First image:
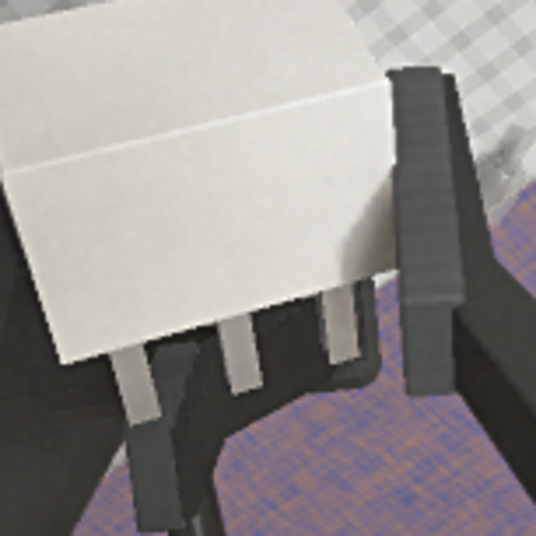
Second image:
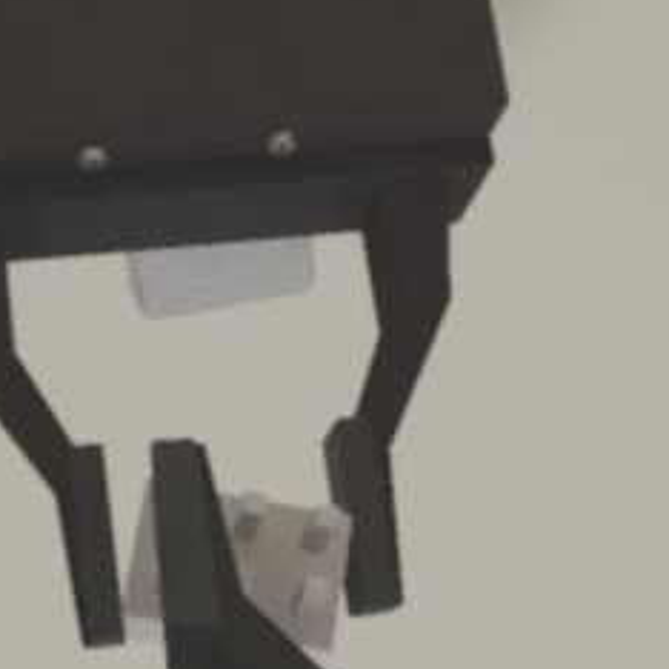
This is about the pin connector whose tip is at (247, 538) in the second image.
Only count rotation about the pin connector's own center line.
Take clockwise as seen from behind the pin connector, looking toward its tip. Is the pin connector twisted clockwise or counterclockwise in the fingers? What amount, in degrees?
counterclockwise, 17°

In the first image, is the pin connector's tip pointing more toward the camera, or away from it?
away

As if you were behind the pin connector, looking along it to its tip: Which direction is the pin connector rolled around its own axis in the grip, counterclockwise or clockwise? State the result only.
counterclockwise

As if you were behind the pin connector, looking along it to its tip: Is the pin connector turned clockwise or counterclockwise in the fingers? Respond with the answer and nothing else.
counterclockwise
